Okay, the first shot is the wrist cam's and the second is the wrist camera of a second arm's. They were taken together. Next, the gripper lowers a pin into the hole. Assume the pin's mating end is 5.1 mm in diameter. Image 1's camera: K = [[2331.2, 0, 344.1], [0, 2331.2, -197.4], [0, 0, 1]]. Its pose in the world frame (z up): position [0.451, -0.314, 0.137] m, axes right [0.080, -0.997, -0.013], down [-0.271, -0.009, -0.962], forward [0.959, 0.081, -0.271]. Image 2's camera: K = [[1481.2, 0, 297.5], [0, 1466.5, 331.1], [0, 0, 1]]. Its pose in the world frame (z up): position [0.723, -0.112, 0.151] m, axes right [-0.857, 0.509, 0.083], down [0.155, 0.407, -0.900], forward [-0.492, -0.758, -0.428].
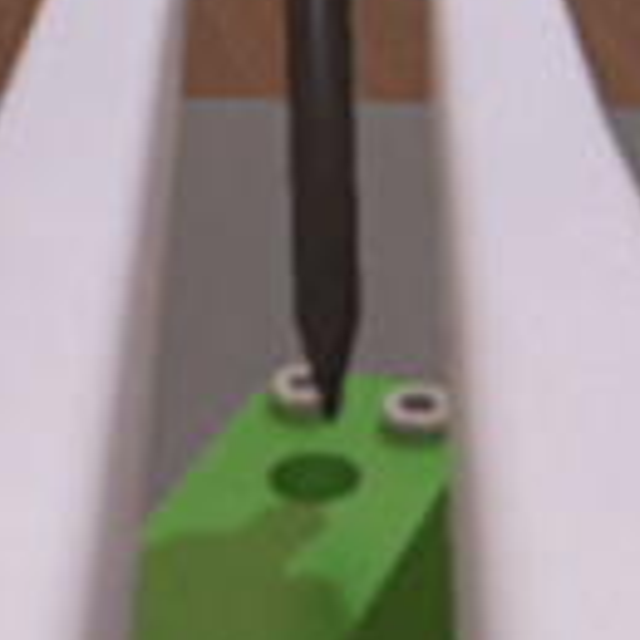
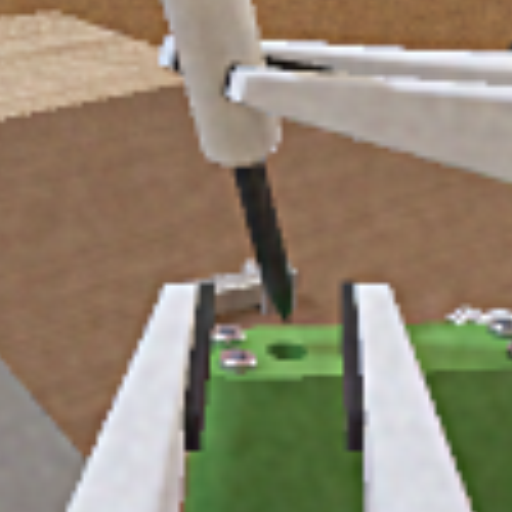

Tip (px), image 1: (330, 422)
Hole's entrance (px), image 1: (314, 477)
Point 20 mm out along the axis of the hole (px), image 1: (310, 231)
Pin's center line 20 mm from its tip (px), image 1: (322, 148)
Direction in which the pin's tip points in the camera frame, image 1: [0.03, 1.00, -0.07]
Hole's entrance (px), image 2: (287, 351)
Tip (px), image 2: (287, 322)
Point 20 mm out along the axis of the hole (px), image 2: (297, 241)
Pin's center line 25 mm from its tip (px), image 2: (256, 199)
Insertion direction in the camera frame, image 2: [-0.08, 0.90, 0.43]
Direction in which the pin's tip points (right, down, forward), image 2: [0.19, 0.77, 0.60]
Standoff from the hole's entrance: 5 mm
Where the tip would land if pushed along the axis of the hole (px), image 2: (285, 347)
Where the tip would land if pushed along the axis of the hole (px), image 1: (331, 480)

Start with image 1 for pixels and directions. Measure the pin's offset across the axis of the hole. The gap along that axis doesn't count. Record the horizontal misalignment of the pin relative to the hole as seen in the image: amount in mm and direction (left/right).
1 mm right

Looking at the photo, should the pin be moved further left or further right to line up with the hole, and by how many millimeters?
Further left, 1 mm

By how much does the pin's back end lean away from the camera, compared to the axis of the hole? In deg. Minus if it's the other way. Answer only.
20.0

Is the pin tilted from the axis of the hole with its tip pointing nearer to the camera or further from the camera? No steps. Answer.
Nearer

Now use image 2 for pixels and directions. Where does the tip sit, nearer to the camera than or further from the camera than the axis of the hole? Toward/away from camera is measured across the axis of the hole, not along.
Further
